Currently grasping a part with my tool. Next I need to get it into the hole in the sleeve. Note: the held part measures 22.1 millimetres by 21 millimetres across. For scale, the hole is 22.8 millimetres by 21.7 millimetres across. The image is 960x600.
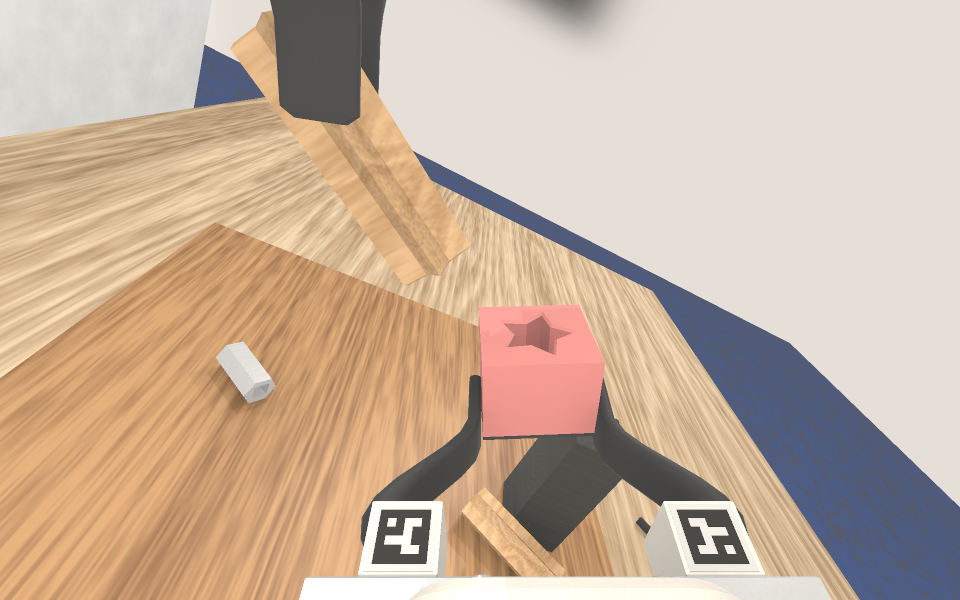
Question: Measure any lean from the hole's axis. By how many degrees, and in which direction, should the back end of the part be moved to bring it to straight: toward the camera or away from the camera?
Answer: 2°, away from the camera
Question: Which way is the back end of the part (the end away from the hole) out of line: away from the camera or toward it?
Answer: Toward it
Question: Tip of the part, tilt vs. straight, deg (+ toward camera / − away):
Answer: -2°
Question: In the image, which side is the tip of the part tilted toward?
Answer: Right
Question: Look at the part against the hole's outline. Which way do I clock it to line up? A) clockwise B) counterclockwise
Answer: B
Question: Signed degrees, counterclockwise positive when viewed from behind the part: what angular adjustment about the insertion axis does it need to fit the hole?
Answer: +9
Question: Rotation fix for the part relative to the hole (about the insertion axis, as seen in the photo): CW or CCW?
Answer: CCW
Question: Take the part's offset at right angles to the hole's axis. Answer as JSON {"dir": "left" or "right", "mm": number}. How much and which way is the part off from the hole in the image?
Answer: {"dir": "left", "mm": 29.6}
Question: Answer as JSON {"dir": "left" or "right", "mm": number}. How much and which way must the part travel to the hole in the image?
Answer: {"dir": "right", "mm": 29.6}
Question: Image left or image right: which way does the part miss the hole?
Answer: Image left
